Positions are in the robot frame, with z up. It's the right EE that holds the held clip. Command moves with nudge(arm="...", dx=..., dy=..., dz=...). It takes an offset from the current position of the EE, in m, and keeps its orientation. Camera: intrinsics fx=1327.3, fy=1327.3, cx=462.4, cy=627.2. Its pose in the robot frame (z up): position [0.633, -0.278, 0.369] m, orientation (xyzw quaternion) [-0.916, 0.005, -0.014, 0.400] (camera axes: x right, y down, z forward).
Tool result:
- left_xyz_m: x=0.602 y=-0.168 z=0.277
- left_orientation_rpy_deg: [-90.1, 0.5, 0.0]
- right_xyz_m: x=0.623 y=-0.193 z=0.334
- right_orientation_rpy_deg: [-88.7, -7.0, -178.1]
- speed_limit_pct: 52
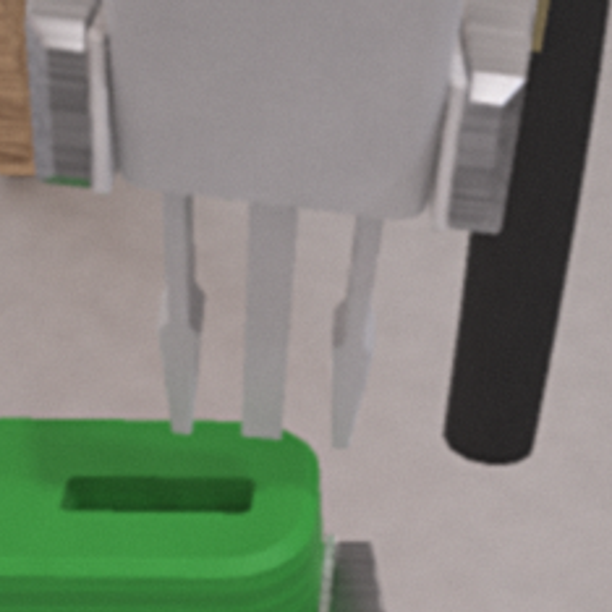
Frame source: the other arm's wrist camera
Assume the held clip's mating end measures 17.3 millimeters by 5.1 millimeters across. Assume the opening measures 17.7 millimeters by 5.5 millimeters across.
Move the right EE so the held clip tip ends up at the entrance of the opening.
nudge(arm="right", dx=-0.011, dy=0.001, dz=-0.009)
